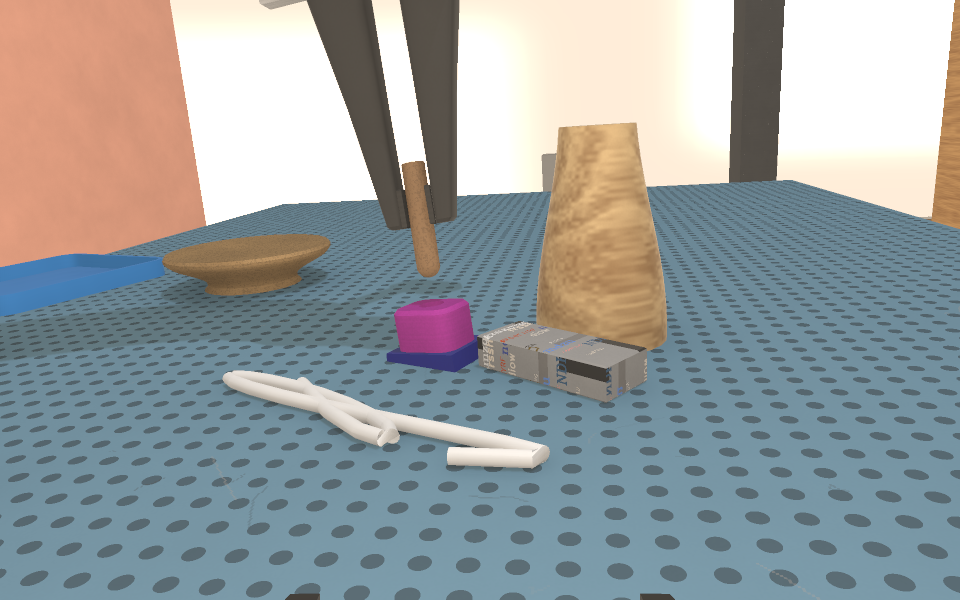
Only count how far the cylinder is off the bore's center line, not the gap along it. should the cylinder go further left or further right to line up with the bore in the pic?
further left
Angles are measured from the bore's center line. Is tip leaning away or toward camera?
toward
